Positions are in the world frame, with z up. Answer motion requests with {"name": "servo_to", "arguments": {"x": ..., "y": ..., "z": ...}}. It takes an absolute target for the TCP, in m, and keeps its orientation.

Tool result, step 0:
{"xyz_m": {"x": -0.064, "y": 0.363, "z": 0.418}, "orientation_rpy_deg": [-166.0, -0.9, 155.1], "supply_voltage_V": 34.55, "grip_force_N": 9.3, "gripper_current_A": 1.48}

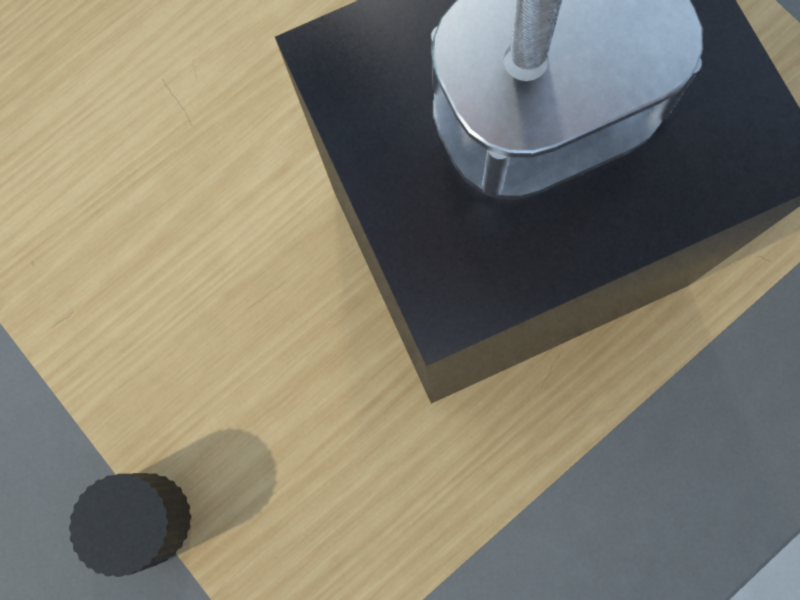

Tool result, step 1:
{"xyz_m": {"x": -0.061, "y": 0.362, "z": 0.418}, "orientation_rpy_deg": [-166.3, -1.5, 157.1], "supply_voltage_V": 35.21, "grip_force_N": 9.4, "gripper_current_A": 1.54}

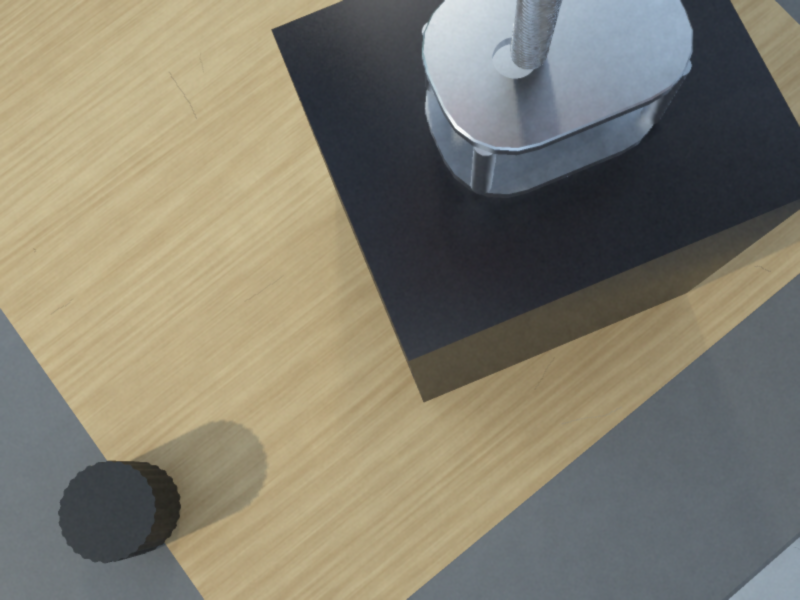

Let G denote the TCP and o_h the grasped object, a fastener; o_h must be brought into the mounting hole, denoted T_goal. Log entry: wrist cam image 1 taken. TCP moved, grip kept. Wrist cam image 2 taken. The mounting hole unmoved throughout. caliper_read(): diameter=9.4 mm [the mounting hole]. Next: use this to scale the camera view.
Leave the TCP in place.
{"name": "servo_to", "arguments": {"x": -0.061, "y": 0.362, "z": 0.418}}
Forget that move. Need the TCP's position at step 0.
{"x": -0.064, "y": 0.363, "z": 0.418}
